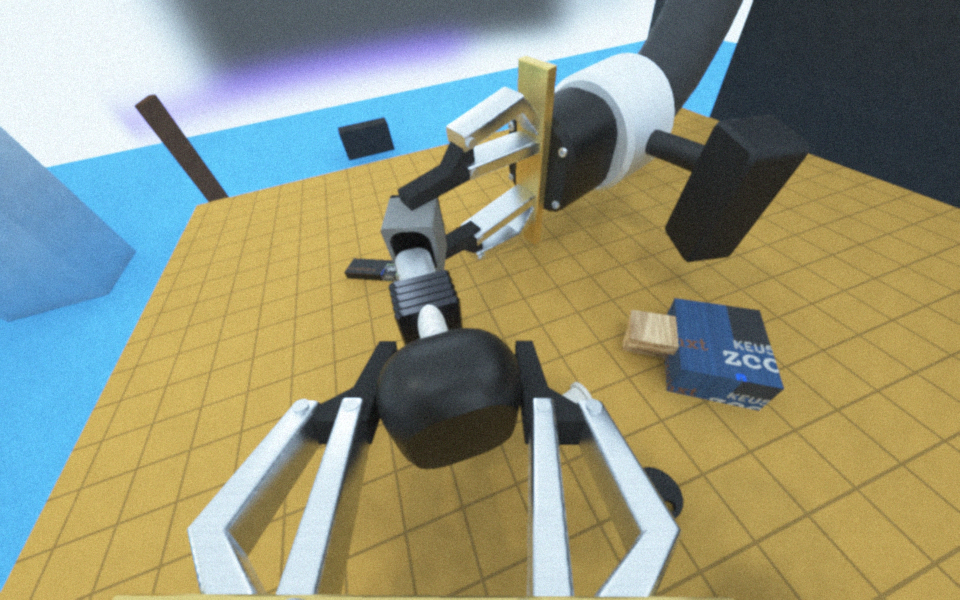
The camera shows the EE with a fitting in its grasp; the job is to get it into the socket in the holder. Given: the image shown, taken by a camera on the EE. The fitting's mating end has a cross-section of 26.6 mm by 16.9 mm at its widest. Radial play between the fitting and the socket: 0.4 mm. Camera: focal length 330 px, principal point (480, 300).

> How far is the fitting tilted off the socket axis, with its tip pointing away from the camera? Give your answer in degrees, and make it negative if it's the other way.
10

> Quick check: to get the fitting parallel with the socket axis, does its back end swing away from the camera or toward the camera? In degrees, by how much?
Away, 10°

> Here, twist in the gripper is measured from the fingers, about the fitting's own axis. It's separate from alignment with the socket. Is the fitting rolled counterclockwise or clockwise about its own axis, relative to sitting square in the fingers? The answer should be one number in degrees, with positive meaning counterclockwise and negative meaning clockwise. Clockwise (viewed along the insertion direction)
1

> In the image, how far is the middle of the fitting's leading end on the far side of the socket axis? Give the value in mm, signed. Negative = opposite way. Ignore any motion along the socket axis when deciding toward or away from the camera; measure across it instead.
5

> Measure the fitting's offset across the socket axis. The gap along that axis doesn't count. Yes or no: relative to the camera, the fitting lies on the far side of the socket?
Yes

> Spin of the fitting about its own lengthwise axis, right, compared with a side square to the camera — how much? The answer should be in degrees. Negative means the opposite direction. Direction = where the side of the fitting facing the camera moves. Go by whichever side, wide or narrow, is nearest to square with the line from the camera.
2
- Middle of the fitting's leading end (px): (415, 268)
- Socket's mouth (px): (414, 254)
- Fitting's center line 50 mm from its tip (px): (438, 350)
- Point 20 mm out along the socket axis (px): (408, 286)
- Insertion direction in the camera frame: [0.01, -0.81, 0.59]
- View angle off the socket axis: 47°
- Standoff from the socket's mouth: 5 mm
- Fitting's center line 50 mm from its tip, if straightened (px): (399, 361)
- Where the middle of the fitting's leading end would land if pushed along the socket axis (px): (416, 261)
